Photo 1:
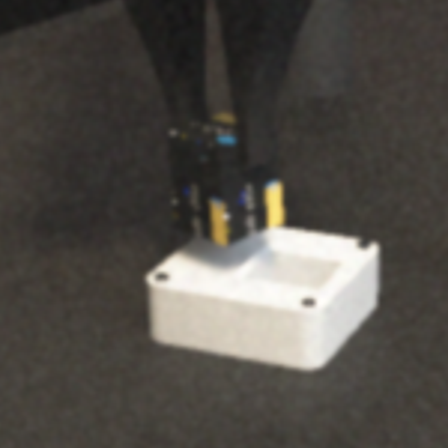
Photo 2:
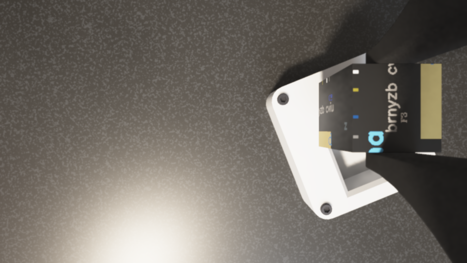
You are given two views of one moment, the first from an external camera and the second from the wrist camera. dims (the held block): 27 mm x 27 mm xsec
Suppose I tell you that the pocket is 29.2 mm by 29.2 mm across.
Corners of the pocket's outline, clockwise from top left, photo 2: (327, 136), (384, 113), (406, 169), (349, 192)
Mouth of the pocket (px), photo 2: (367, 153)
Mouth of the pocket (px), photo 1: (293, 265)
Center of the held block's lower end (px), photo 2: (350, 114)
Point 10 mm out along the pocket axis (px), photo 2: (377, 155)
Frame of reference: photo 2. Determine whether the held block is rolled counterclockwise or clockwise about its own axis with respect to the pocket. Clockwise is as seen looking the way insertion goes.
Clockwise
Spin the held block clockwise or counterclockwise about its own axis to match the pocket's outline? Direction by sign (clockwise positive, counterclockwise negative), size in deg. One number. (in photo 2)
-22
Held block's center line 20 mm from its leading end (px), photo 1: (224, 173)
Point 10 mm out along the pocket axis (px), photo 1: (293, 239)
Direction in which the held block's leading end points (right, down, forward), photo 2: [0.00, 0.00, 1.00]
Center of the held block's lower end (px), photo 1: (228, 226)
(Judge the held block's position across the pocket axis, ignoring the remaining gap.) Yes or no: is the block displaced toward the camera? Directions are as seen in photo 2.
Yes
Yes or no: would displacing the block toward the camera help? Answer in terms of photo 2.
No
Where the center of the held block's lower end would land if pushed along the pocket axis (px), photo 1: (229, 263)
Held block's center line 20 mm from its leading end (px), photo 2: (372, 111)
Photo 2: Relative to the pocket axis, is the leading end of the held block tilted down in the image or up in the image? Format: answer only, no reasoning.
Down
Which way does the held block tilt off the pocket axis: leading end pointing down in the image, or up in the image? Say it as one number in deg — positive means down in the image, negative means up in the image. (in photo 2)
3
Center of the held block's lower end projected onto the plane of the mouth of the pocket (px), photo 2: (338, 114)
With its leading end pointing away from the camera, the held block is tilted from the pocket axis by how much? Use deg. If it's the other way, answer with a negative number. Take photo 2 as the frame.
1
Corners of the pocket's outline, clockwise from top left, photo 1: (239, 274), (272, 244), (346, 256), (315, 287)
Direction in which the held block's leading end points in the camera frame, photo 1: [0.08, 0.91, 0.40]
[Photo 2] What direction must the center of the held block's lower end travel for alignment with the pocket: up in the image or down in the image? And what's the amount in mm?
16.0 mm down
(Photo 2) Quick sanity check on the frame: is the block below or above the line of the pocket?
Above
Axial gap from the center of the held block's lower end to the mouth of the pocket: 14.3 mm
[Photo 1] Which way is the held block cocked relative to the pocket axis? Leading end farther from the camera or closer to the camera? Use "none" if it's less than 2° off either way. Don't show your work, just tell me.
none
